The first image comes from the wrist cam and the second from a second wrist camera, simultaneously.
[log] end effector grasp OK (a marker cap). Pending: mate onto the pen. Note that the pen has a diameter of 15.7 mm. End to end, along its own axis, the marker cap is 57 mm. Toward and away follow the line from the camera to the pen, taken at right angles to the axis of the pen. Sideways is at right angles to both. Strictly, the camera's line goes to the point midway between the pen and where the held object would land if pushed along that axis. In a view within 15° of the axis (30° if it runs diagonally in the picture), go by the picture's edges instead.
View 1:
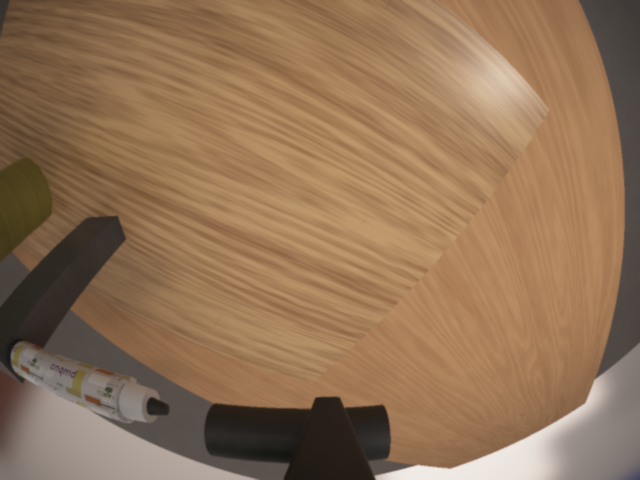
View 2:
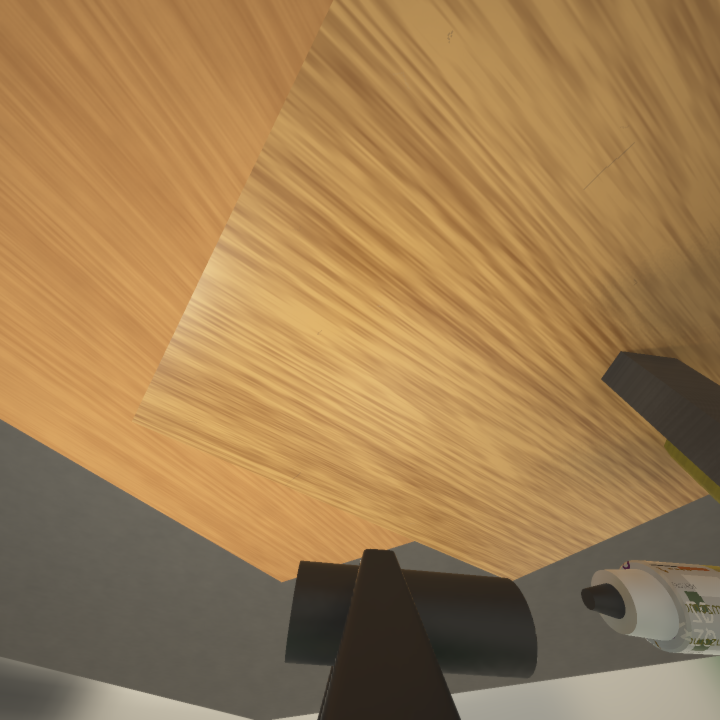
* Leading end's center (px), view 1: (214, 429)
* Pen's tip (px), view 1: (166, 409)
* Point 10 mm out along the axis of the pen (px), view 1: (189, 414)
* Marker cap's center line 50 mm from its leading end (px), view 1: (362, 434)
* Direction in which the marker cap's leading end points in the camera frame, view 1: [-1.00, 0.02, -0.01]
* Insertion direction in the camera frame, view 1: [-1.00, 0.00, 0.00]
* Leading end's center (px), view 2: (514, 624)
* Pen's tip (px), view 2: (587, 599)
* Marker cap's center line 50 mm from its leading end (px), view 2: (322, 609)
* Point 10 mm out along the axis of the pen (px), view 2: (553, 596)
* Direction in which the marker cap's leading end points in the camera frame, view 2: [0.99, 0.12, 0.06]
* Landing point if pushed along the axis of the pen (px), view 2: (593, 628)
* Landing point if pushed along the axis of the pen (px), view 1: (159, 418)
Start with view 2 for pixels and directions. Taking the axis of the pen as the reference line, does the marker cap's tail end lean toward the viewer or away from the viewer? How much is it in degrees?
Away, 0.8 degrees
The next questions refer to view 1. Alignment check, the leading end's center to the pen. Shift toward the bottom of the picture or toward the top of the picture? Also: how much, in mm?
Up, 4 mm
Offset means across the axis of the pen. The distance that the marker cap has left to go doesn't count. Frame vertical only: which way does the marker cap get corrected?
Toward the top
